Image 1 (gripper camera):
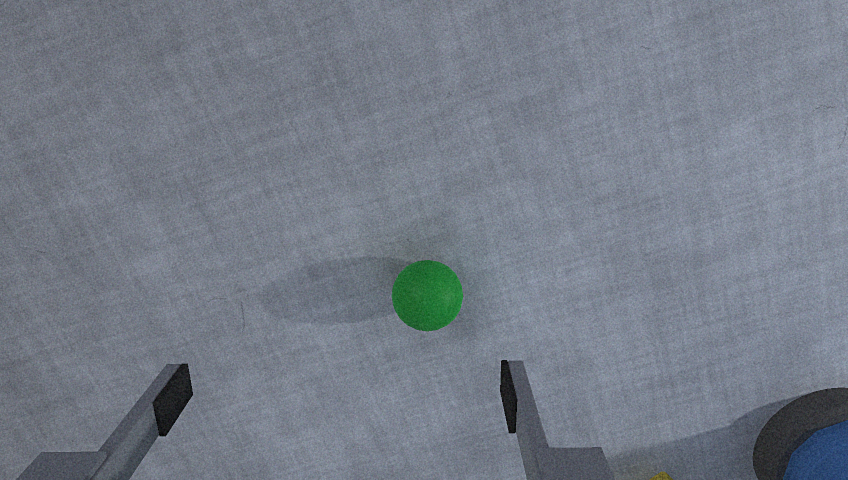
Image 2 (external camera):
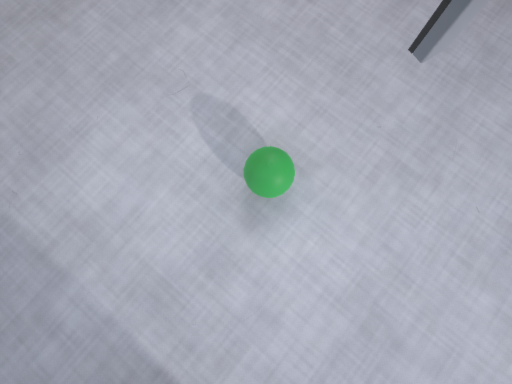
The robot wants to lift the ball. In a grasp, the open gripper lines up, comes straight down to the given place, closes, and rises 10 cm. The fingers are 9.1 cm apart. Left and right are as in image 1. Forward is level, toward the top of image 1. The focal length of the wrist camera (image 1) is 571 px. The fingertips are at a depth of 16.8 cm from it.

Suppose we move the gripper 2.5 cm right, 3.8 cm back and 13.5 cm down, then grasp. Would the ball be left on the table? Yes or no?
No
